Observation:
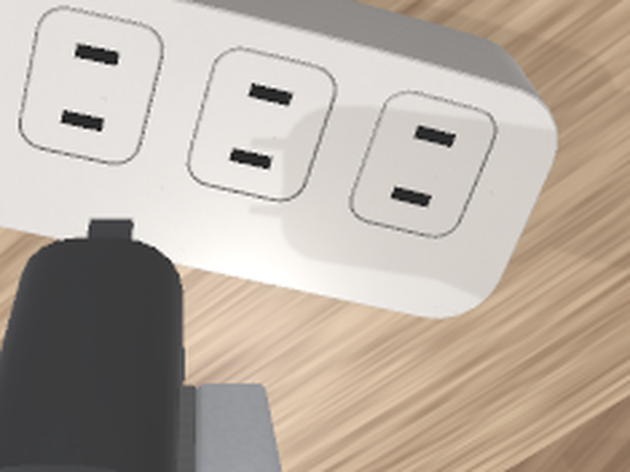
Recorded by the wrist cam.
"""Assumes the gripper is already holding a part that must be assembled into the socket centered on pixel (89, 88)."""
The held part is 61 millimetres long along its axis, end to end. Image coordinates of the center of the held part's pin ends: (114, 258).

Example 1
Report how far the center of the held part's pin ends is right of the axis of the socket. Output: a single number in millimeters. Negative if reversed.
9.2
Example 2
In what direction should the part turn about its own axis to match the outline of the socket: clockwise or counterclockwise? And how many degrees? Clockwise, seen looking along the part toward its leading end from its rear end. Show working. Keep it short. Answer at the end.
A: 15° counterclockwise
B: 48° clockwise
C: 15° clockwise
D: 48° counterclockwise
Across its leading end, its midline runs from (93, 258) to (135, 258)
Matched to the socket, that would run from (93, 253) to (134, 262)
So it's rolled about 15° counterclockwise
Final answer: C
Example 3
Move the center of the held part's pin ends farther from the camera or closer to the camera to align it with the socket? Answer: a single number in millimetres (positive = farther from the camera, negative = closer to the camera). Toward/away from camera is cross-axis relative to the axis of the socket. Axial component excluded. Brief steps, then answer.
Leading end at (114, 258), socket at (89, 88)
Gap along the axis ≈ 32.7 mm
Pushed straight in, it lands at (128, 159)
Its miss has a component of 62.5 px farther from the camera
Scale that way ≈ 5.19 px/mm
Offset = 62.5 / 5.19 = 12.0 mm
Final answer: -12.0
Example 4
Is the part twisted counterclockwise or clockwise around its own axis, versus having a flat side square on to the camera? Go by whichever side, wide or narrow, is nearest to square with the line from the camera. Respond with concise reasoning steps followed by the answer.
Across its leading end, its midline runs from (93, 258) to (135, 258)
Square to the camera, that would run from (93, 255) to (135, 261)
So it's rolled about 10° counterclockwise
Final answer: Counterclockwise
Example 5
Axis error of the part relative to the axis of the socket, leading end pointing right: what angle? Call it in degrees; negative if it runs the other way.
0
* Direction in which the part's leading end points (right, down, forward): [0.01, -0.55, 0.84]
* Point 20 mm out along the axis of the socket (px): (76, 138)
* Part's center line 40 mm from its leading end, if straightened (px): (89, 437)
